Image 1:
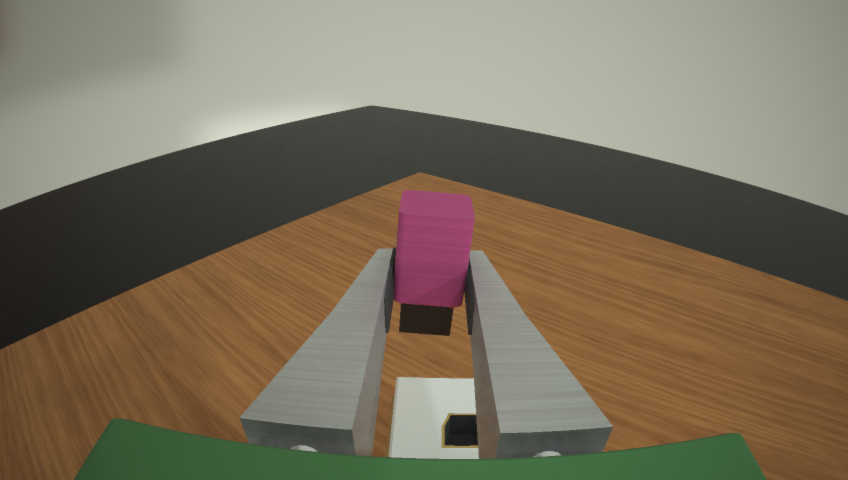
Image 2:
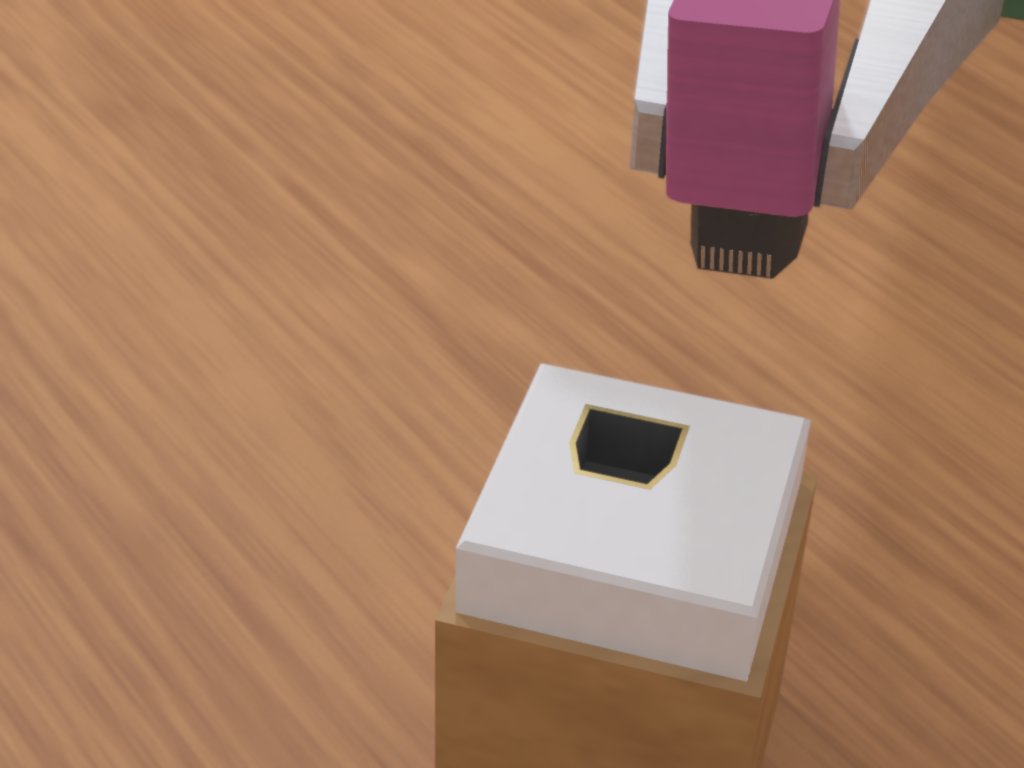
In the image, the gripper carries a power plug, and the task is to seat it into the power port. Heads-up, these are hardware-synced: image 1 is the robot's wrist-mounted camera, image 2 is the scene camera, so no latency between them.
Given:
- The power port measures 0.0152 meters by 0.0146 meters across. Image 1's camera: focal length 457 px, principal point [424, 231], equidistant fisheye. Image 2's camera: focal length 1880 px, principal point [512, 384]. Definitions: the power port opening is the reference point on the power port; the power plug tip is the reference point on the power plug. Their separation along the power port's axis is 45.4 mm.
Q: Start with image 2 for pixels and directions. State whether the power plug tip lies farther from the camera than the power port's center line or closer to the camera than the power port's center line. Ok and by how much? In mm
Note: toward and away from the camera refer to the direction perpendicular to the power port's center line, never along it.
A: closer, 7.3 mm
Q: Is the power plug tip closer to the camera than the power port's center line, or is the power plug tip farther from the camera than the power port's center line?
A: closer
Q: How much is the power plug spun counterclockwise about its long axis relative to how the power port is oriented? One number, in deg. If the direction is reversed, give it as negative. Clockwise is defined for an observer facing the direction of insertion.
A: 0
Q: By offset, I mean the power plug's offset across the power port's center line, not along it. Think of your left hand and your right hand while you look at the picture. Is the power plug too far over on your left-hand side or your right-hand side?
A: It's too far over on the right-hand side.
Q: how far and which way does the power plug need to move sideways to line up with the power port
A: 14.3 mm left
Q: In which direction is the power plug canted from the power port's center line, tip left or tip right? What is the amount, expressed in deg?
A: right, 4°
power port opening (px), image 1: [465, 430]
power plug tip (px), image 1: [424, 320]
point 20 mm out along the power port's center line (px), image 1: [470, 391]
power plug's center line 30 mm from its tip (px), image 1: [434, 231]
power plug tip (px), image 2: [745, 246]
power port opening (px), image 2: [624, 447]
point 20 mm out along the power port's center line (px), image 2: [633, 347]
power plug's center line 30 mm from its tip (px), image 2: [753, 50]
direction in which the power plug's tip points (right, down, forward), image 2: [0.04, 0.78, 0.62]
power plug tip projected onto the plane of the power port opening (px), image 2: [714, 489]
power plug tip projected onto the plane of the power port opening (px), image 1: [423, 419]
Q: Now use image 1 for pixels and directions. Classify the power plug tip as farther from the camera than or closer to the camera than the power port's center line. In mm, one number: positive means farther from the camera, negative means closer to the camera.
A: 4.1
